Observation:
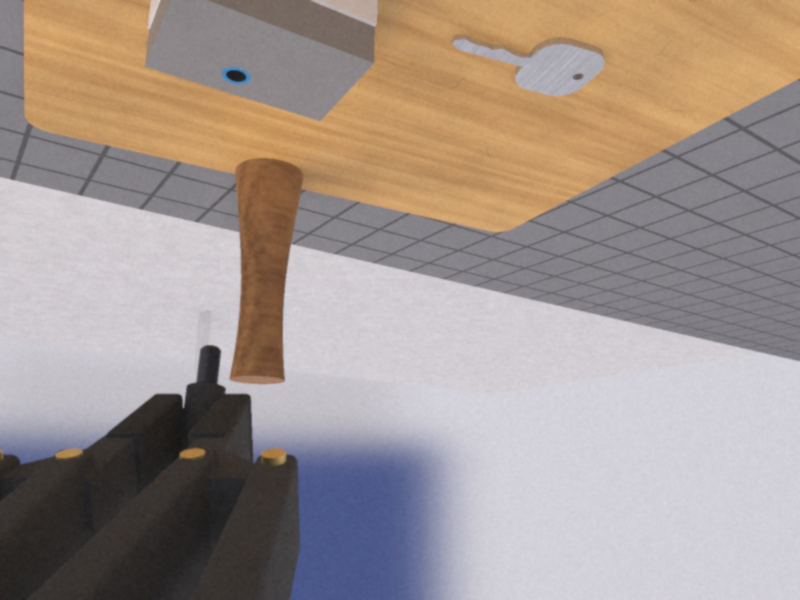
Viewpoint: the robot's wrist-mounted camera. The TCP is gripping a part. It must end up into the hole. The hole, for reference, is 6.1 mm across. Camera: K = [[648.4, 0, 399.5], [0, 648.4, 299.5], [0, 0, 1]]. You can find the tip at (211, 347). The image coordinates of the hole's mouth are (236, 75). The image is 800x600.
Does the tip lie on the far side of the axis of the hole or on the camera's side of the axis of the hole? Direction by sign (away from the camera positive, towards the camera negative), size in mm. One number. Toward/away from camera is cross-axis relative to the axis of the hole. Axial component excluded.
-1.3

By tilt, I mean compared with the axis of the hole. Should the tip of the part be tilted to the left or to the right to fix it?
The tip should be tilted to the left.

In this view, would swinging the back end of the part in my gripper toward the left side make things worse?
Yes

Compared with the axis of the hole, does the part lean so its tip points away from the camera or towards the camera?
Away

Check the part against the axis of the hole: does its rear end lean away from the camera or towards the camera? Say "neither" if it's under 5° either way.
Towards
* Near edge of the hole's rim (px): (236, 69)
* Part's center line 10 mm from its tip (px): (206, 383)
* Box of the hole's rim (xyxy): [225, 69, 246, 81]
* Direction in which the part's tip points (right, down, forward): [-0.01, -0.92, 0.40]
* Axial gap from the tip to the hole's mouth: 84.0 mm
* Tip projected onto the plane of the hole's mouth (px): (233, 72)
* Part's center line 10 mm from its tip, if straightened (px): (208, 385)
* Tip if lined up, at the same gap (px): (214, 348)
